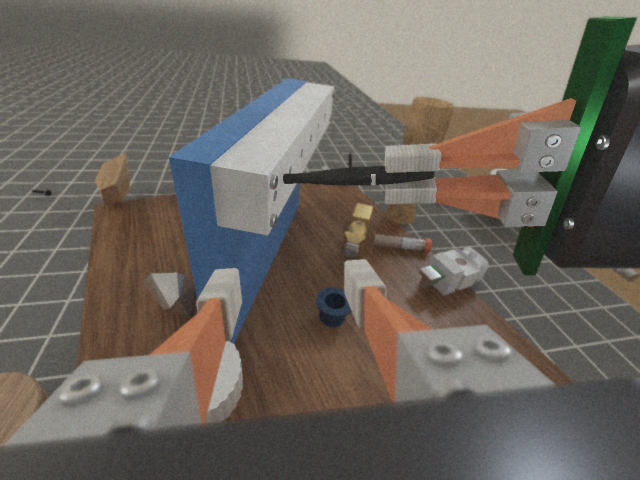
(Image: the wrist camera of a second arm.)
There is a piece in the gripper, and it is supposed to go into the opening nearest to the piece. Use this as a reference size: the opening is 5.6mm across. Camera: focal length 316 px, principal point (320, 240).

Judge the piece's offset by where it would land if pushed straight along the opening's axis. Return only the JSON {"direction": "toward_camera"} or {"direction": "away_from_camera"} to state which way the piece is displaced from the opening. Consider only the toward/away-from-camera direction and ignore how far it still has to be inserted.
{"direction": "away_from_camera"}

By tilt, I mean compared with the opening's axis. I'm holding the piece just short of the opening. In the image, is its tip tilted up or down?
Down

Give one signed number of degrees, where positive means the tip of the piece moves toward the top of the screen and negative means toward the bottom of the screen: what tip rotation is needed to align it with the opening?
11

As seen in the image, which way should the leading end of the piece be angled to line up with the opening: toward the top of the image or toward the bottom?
top

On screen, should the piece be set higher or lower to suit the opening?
lower

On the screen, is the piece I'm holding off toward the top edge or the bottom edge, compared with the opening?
top

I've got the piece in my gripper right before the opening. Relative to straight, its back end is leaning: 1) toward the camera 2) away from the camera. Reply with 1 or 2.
1
